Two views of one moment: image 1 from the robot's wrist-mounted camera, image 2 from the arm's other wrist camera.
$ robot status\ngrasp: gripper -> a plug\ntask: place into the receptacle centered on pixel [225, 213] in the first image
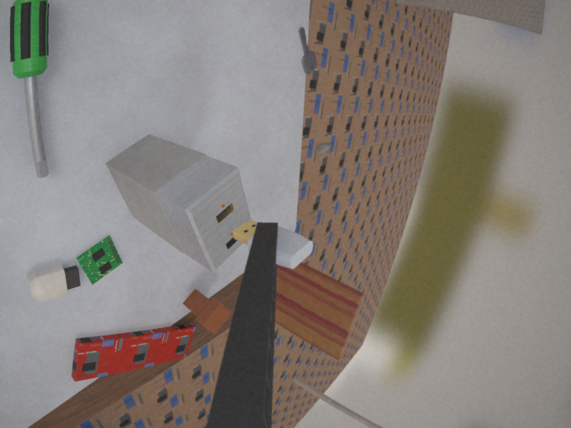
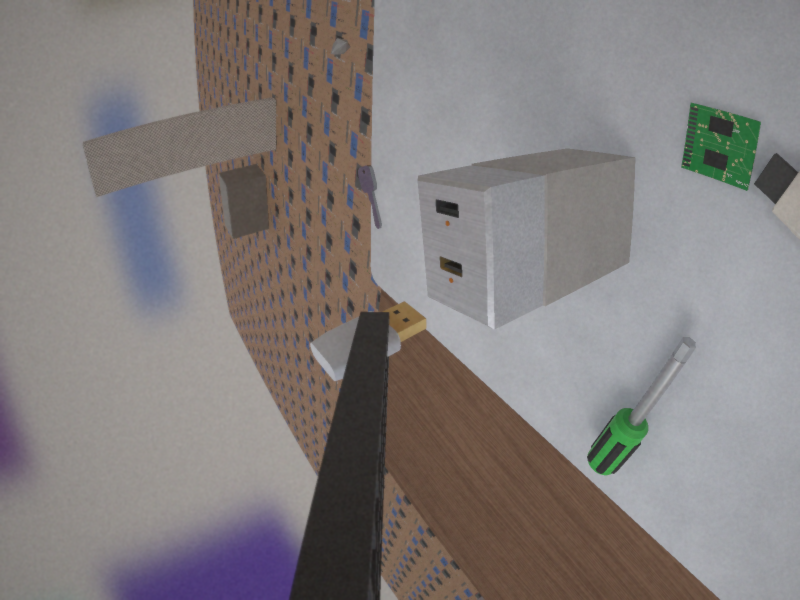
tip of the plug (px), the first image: (241, 228)
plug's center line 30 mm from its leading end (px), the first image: (292, 250)
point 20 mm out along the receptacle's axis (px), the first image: (252, 226)
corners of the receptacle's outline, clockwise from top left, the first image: (215, 216), (232, 202), (234, 209), (218, 223)
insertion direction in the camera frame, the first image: [-0.79, -0.36, 0.49]
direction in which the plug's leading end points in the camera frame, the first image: [-0.78, -0.29, 0.55]
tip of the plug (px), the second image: (415, 314)
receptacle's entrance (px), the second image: (450, 266)
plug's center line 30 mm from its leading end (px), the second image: (337, 354)
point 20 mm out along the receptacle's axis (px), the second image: (405, 282)
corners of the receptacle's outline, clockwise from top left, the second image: (439, 255), (461, 264), (462, 277), (440, 268)
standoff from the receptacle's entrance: 22.9 mm
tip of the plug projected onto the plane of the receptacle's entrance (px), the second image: (467, 293)
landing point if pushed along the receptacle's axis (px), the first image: (210, 212)

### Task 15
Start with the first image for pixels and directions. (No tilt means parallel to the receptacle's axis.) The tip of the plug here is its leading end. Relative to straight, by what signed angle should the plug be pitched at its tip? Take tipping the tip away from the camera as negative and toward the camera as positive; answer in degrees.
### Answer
+4°

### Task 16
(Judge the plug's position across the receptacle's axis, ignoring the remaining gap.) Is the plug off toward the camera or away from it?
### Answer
toward

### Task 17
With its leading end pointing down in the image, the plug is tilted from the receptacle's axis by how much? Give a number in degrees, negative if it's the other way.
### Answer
3

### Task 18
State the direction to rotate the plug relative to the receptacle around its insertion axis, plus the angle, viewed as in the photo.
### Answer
counterclockwise, 11°

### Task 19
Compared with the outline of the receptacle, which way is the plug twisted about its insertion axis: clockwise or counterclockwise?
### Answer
It's twisted clockwise.
